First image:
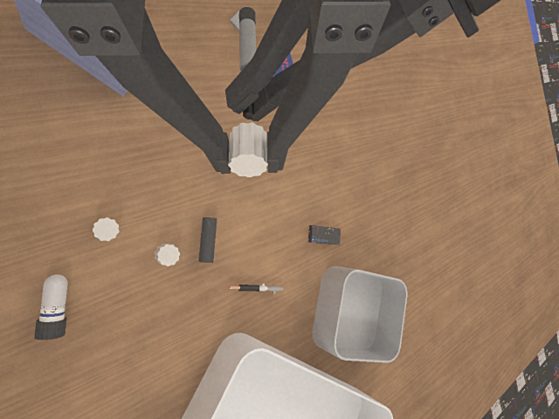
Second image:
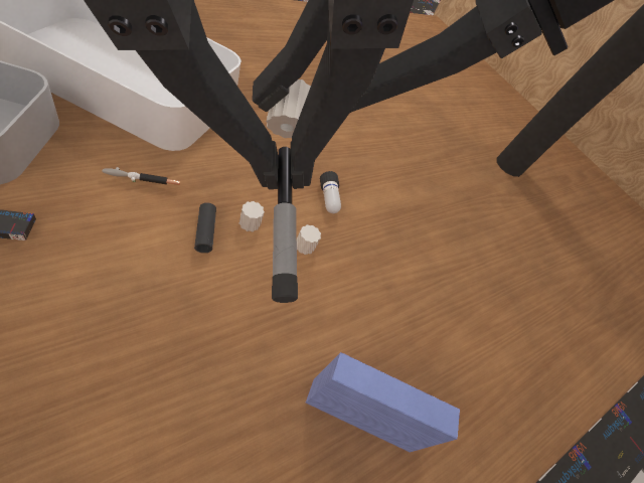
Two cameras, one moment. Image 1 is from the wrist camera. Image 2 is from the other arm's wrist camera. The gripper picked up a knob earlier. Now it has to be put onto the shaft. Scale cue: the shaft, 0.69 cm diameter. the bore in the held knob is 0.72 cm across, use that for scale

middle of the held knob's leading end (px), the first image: (248, 135)
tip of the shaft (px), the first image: (248, 117)
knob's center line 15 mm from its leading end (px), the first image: (248, 155)
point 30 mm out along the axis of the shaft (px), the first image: (249, 163)
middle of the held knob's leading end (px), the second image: (287, 127)
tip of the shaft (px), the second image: (284, 149)
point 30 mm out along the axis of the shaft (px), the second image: (285, 104)
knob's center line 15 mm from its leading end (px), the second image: (291, 102)
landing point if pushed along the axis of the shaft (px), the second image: (287, 147)
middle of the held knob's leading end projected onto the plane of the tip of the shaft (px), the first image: (248, 116)

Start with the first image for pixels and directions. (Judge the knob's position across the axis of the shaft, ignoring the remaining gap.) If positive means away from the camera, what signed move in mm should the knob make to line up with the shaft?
+2 mm

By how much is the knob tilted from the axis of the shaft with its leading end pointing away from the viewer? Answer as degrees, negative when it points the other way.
14

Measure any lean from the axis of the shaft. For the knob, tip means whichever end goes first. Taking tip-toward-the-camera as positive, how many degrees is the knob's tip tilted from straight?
-14 degrees

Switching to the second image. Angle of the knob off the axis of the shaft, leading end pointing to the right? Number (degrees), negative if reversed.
-9
